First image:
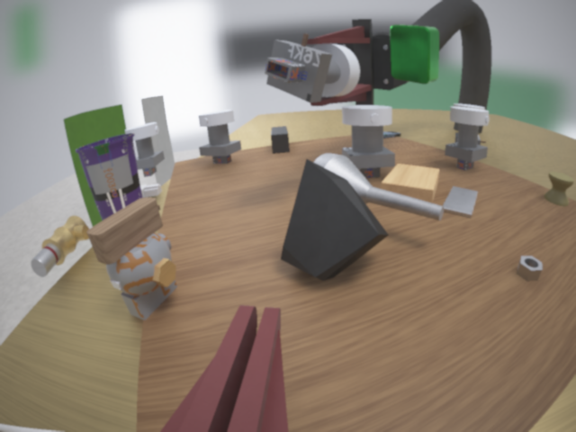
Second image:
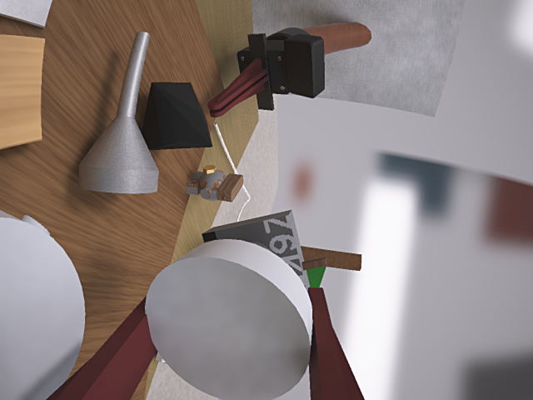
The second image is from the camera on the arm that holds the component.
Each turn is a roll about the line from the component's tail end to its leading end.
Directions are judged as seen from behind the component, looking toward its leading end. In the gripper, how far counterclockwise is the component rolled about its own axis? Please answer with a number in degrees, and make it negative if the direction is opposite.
16
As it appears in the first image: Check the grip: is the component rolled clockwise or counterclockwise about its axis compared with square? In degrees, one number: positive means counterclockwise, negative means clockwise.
-16
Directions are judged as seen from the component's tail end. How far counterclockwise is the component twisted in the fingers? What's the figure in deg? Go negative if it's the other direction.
16
